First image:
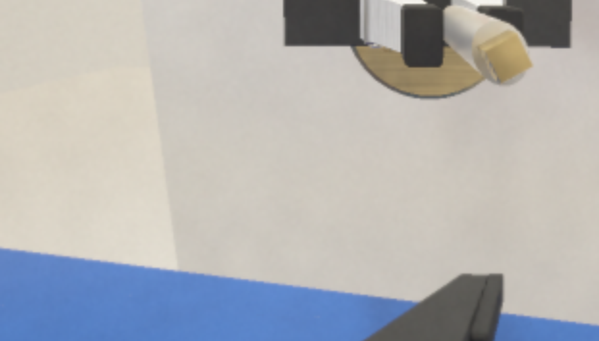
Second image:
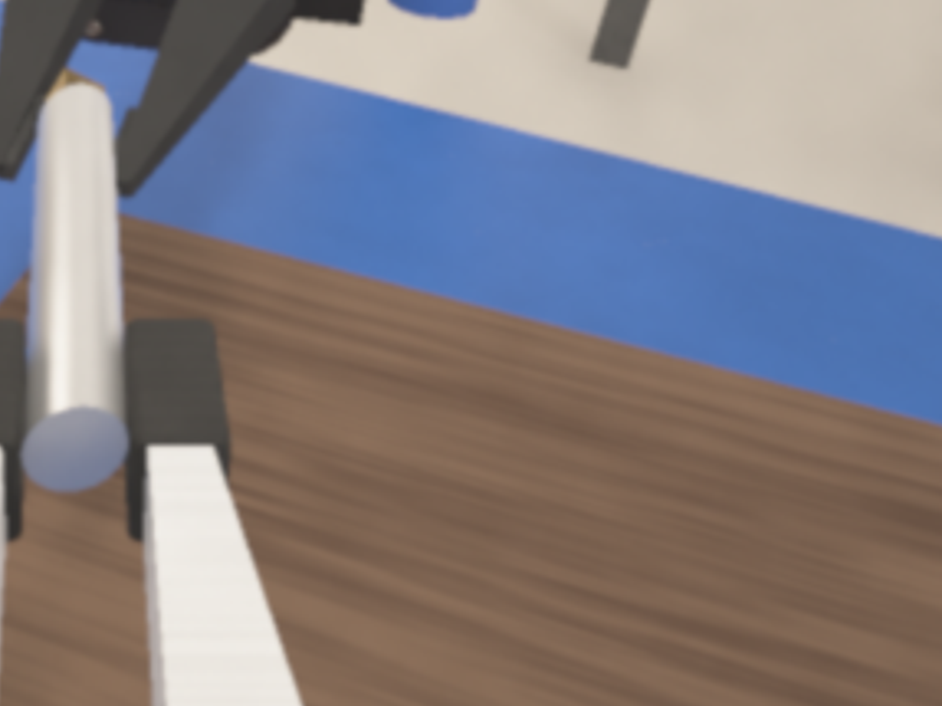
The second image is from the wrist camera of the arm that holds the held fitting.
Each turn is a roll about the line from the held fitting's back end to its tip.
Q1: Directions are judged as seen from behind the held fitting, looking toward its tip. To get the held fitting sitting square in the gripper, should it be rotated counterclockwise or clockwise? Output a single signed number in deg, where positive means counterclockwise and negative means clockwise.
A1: 28
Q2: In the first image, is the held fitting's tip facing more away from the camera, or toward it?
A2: Toward
